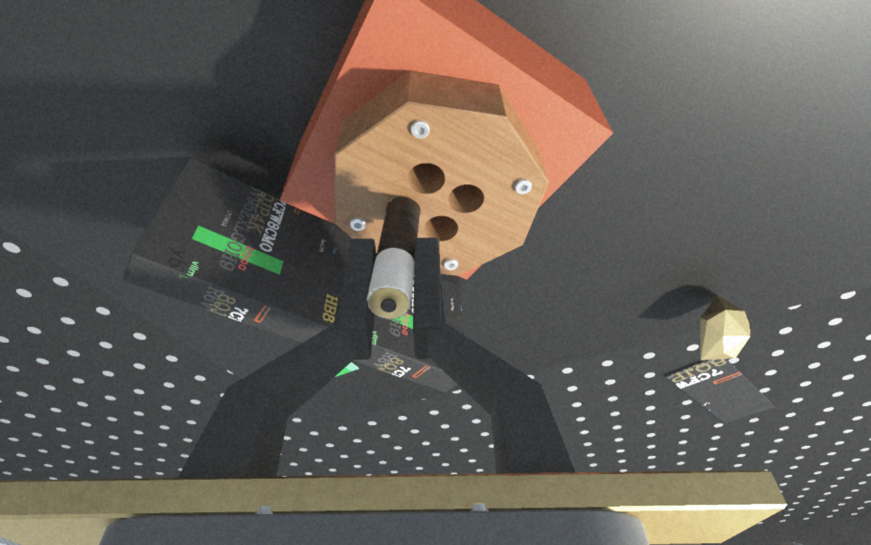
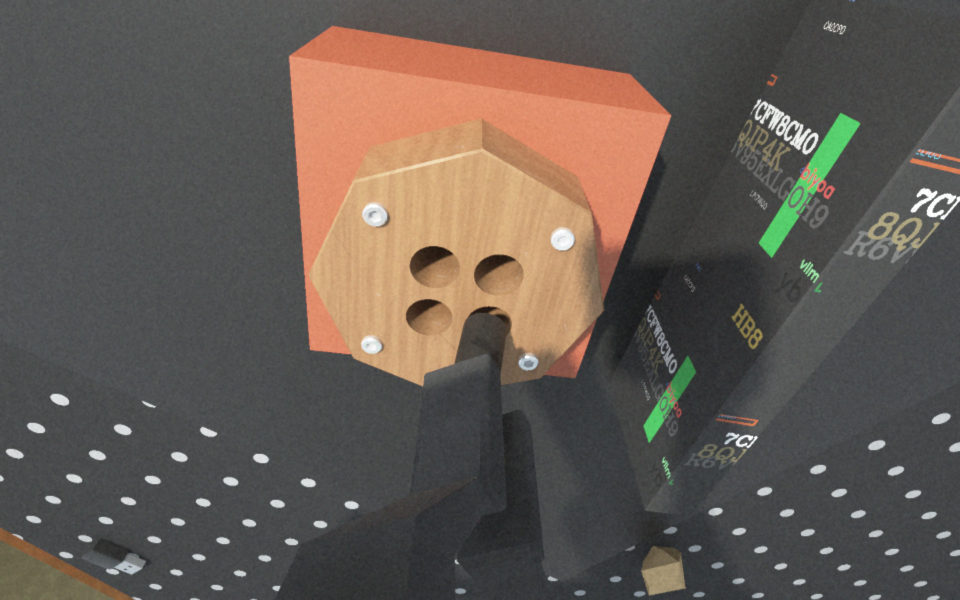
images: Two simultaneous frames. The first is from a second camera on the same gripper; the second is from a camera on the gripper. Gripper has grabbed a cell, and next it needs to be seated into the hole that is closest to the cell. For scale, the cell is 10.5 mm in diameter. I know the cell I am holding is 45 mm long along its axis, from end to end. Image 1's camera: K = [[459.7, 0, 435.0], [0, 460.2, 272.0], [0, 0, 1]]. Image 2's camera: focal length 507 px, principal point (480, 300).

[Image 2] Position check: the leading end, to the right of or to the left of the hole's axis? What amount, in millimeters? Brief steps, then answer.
Leading end at (485, 327), hole at (488, 324)
Gap along the axis ≈ 1.0 mm
Pushed straight in, it lands at (485, 325)
Its miss has a component of 3.4 px to the left
Scale that way ≈ 4.17 px/mm
Offset = 3.4 / 4.17 = 0.8 mm
=> 0.8 mm left

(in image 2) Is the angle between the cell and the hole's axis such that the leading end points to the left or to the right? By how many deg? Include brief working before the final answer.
Leading end at (485, 327)
10 mm back along its center line: (479, 359)
If it were straight, that would be at (485, 356)
The difference has a component of 6.8 px to the left
At about 4.48 px/mm, that's 6.8 / 4.48 = 1.5 mm
Its tail end leans asin(1.5 / 10) = 9° that way, so its leading end points to the right
=> 9° right

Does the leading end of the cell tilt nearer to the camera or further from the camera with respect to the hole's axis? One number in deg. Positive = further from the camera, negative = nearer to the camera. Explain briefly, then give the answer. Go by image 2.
Leading end at (485, 327)
10 mm back along its center line: (479, 359)
If it were straight, that would be at (485, 356)
The difference has a component of 3.2 px further from the camera
At about 3.29 px/mm, that's 3.2 / 3.29 = 1.0 mm
Its tail end leans asin(1.0 / 10) = 6° that way, so its leading end points nearer to the camera
=> -6

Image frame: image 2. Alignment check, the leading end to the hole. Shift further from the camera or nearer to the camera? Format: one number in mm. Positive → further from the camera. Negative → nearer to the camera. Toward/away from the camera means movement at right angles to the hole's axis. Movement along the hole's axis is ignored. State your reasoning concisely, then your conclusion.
Image 2: leading end at (485, 327), hole at (488, 324)
Image 1: leading end at (403, 211), hole at (402, 211)
Let g be the gap along the axis, d the offset away from image 2's camera, and s the offset to the right in image 2
s ≈ -0.8 mm
In image 2 it looks 0.7 mm out along the axis: 0.63 g + 0.77 d = 0.7
In image 1 it looks 0.0 mm out along the axis: 0.64 g - 0.22 d + 0.74 s = 0.0
Solving: g = 1.0 mm, d = 0.1 mm
=> -0.1
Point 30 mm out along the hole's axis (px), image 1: (398, 282)
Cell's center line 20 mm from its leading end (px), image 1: (397, 246)
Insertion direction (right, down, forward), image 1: [-0.01, -0.73, 0.68]
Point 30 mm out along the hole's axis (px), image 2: (490, 423)
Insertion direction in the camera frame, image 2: [0.00, -0.60, 0.80]
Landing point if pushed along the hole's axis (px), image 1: (403, 209)

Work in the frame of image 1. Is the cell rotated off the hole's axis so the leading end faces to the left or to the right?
Right

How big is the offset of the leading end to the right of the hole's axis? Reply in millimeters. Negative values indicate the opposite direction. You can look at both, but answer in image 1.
0.1
